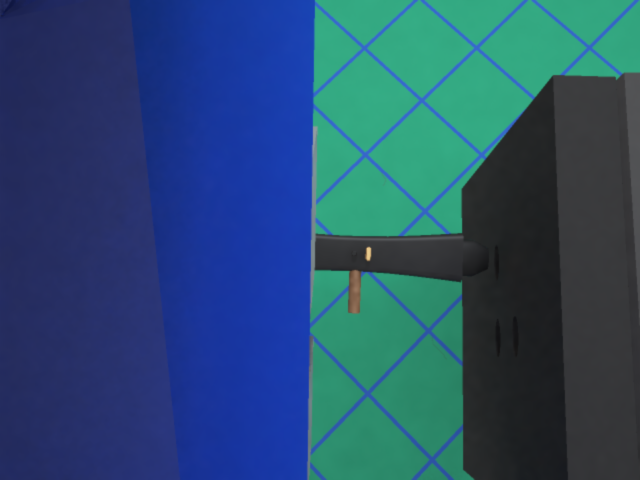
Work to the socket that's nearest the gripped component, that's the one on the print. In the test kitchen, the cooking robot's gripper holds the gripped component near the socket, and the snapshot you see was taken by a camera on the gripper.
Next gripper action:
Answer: Turn the gripped component 9° anticlockwise, as seen from its back end. Move the gripped component 0.7 mm toward the bottom of the picture and 4.7 mm away from the viewer. Then slide it straight in.
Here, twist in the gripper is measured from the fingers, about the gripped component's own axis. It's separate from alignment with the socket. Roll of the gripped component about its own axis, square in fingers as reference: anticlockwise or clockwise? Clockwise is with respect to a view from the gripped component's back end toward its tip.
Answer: Anticlockwise
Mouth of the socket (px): (496, 262)
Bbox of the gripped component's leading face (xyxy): [486, 248, 488, 269]
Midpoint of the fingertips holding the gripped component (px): (257, 242)
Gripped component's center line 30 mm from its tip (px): (326, 252)
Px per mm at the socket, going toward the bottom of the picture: 5.2
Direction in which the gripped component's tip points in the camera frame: [1.00, 0.04, -0.04]
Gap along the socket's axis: 3.0 mm
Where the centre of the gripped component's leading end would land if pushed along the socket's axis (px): (503, 259)
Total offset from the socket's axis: 4.8 mm
